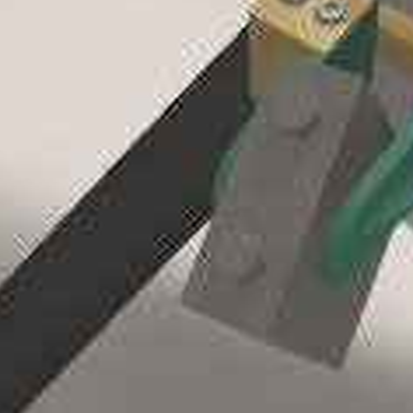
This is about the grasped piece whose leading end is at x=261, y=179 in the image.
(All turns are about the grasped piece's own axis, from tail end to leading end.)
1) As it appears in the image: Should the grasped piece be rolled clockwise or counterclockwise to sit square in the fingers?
clockwise

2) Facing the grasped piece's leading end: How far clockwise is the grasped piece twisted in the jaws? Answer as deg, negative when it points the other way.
-12
